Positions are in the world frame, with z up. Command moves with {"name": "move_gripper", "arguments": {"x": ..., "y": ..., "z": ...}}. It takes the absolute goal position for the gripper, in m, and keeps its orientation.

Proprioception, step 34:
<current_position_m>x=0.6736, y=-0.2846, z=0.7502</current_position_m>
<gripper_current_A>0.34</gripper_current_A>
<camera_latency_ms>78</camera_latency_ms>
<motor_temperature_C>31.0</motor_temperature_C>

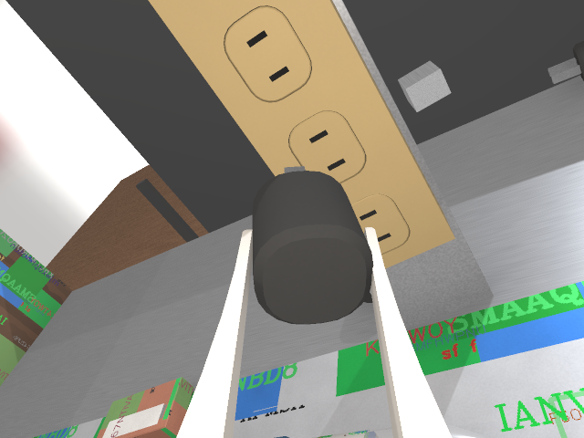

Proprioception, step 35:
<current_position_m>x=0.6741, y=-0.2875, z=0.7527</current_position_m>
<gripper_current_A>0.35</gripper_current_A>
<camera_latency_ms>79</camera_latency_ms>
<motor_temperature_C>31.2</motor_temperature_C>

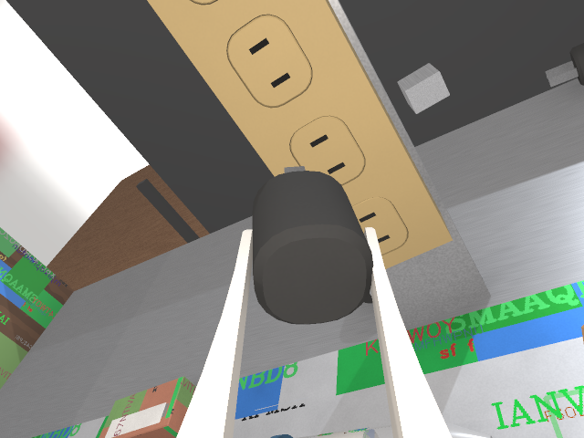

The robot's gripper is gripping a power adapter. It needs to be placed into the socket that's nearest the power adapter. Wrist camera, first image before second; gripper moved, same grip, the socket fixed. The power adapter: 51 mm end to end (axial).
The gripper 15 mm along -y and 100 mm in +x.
{"name": "move_gripper", "arguments": {"x": 0.7741, "y": -0.3025, "z": 0.7527}}
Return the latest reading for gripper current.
0.35 A
